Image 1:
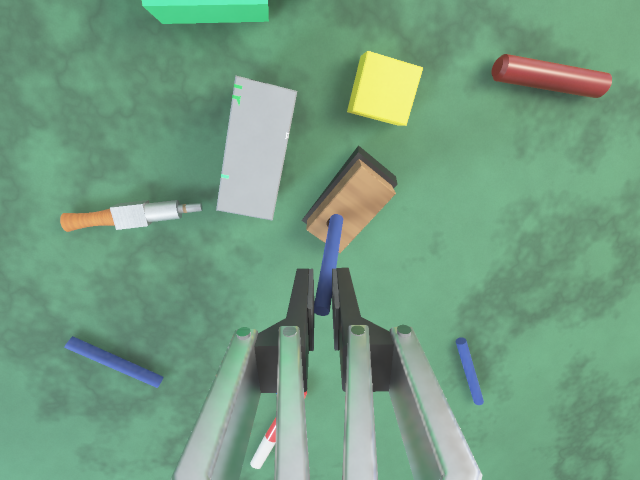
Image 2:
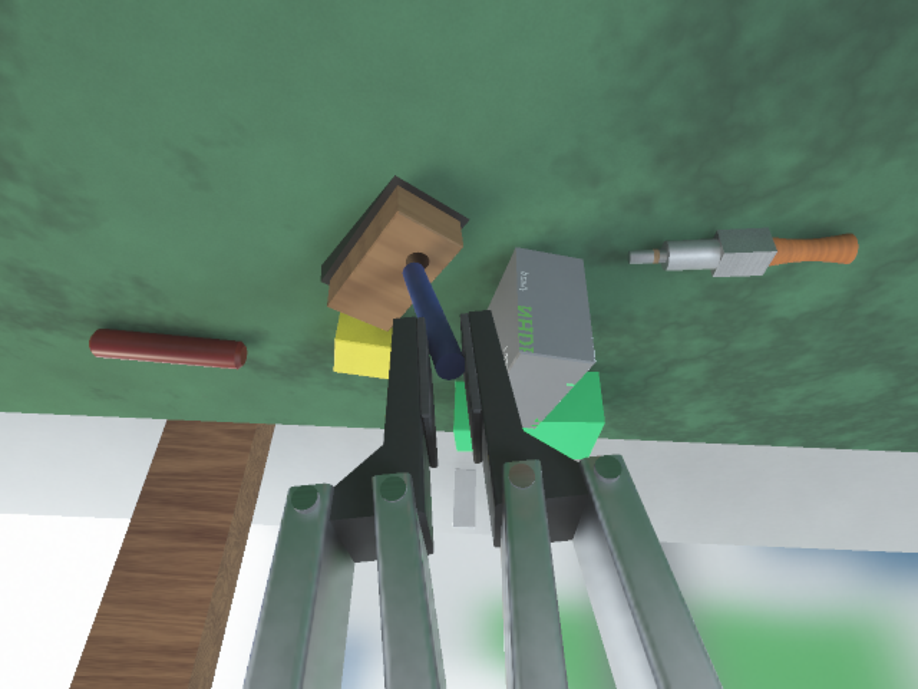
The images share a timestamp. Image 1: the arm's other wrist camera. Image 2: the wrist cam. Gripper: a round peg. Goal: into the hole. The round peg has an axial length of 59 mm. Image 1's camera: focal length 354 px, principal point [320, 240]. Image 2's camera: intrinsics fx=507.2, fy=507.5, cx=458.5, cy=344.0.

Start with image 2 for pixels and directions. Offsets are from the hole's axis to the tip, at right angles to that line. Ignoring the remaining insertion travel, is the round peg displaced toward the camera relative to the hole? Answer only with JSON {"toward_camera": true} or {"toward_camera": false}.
{"toward_camera": false}

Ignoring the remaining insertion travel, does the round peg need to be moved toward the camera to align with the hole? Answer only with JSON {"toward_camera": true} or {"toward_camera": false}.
{"toward_camera": true}

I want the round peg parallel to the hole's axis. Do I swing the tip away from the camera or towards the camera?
towards

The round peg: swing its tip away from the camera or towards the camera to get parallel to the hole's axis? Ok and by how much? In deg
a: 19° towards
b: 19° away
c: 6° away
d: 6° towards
a

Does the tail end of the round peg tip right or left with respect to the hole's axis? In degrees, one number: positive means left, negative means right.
-7
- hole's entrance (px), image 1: [333, 223]
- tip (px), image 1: [336, 218]
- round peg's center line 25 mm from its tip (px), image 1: [331, 252]
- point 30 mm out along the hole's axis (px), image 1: [335, 249]
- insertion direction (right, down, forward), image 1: [0.00, -0.46, 0.89]
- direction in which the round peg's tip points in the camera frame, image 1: [0.14, -0.71, 0.68]
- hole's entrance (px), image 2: [417, 261]
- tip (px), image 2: [413, 272]
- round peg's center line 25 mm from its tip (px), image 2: [426, 304]
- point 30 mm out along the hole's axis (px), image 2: [421, 329]
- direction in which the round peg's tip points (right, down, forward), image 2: [-0.22, -0.48, 0.85]
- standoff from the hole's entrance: 1 mm
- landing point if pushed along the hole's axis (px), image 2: [413, 270]
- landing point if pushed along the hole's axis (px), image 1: [336, 217]
